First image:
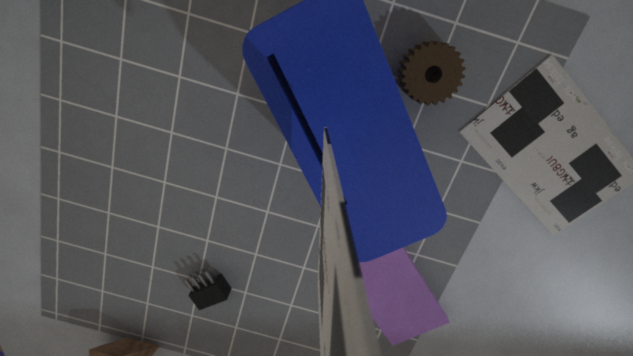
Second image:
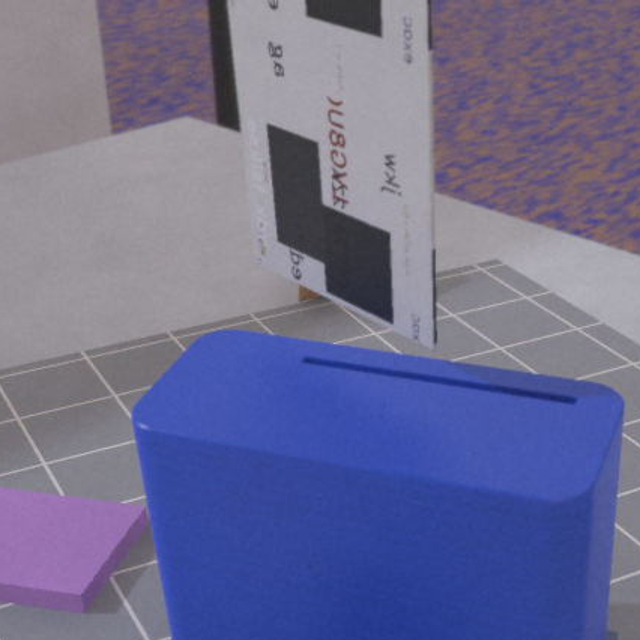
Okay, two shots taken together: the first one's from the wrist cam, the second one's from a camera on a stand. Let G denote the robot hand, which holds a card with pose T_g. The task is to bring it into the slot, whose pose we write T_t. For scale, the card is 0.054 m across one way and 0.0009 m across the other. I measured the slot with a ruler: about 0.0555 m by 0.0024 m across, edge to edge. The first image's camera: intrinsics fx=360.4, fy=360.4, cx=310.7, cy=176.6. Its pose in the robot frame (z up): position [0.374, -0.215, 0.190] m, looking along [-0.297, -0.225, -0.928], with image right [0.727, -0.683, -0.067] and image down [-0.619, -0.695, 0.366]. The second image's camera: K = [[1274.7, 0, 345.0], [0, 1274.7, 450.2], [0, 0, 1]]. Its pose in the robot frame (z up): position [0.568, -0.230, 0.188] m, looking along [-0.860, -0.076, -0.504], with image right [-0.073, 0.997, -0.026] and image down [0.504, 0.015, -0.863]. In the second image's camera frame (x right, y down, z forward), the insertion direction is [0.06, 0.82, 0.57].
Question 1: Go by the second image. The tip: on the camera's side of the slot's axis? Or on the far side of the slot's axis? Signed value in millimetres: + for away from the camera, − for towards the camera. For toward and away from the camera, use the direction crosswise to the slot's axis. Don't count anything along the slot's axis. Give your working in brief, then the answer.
The second image: tip at (340, 303), slot at (434, 379)
The first image: tip at (321, 210), slot at (309, 135)
Let g be the gap along the axis, d the offset away from the second image's camera, and s the offset to the right in the second image
s ≈ -17.9 mm
In the second image it looks 15.5 mm out along the axis: 0.85 g + 0.52 d + 0.02 s = 15.5
In the first image it looks 3.6 mm across the axis (right is positive): -0.69 d - 0.72 s = 3.6
Solving: g = 10.4 mm, d = 13.5 mm
Final answer: 13.5
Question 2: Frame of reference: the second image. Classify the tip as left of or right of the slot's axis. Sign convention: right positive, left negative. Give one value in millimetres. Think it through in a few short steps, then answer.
Tip at (340, 303), slot at (434, 379)
Gap along the axis ≈ 10.3 mm
Pushed straight in, it lands at (342, 348)
Its miss has a component of 90.0 px left
Scale that way ≈ 5.04 px/mm
Offset = 90.0 / 5.04 = 17.9 mm
Final answer: -17.9
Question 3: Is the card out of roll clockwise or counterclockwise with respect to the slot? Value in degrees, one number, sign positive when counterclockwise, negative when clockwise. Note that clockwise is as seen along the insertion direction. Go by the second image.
-28
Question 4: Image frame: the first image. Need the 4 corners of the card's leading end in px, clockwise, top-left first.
(323, 131), (326, 131), (320, 277), (317, 277)
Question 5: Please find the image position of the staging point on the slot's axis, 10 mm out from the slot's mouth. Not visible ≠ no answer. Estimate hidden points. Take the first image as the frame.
(309, 142)
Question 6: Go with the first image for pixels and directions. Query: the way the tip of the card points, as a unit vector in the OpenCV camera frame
[-0.01, -0.33, 0.94]
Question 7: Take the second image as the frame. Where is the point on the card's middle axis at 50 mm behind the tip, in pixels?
(323, 52)
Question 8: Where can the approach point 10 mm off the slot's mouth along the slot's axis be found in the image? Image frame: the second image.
(433, 334)
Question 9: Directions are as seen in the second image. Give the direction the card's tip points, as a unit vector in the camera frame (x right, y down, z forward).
[0.06, 0.82, 0.57]
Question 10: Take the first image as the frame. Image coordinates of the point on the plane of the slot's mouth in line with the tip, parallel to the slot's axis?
(320, 197)
